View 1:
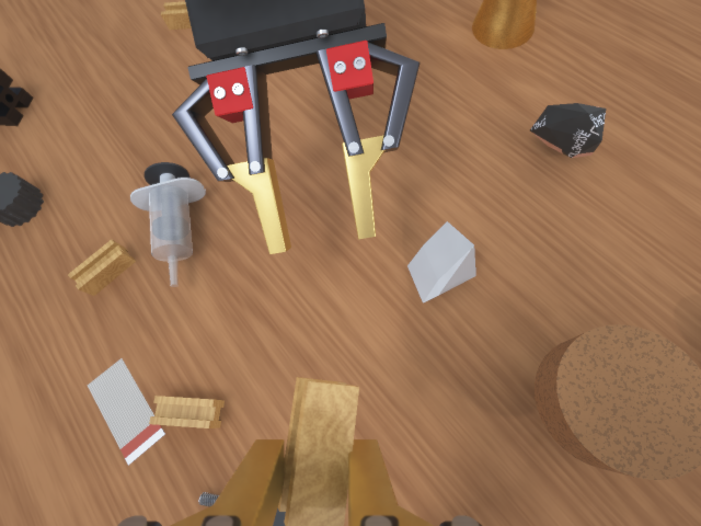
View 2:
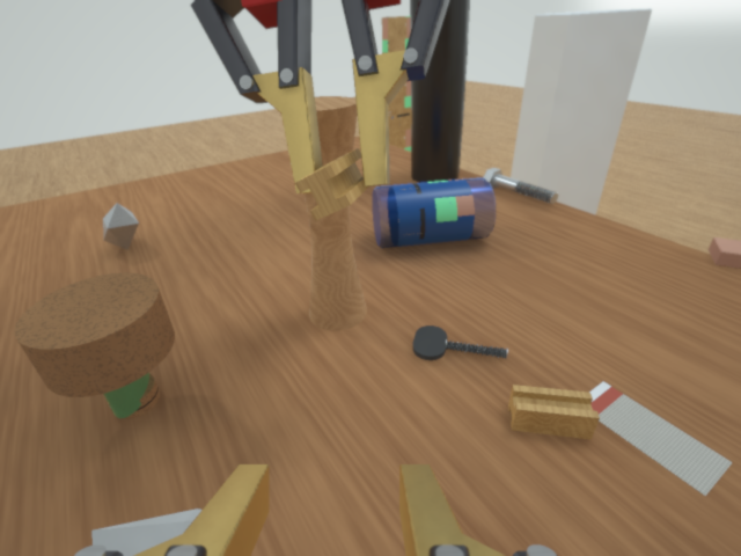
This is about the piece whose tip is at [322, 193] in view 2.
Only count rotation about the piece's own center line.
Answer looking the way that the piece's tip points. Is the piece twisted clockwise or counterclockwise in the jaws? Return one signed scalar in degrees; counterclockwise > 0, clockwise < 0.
-19.1

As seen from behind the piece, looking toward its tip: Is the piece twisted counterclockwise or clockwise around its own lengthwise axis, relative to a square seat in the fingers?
clockwise

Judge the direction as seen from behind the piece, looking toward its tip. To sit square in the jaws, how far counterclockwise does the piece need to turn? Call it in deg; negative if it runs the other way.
19.1

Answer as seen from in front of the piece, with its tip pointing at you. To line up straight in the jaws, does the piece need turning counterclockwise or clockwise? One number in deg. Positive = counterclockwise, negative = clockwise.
-19.1
